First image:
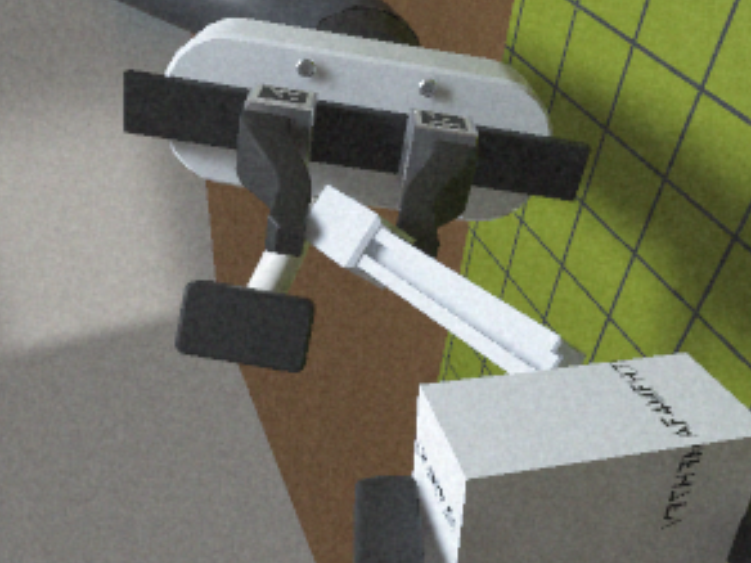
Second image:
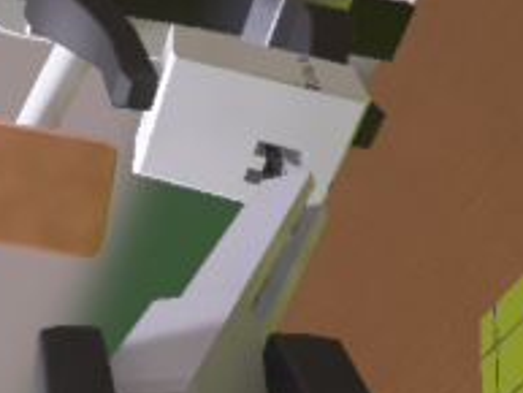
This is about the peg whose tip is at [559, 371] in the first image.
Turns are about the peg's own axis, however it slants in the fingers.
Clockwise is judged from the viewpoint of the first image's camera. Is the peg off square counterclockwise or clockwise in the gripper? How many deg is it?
Clockwise, 29 degrees
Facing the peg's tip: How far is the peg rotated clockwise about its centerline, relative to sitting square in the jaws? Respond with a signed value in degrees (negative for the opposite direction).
29
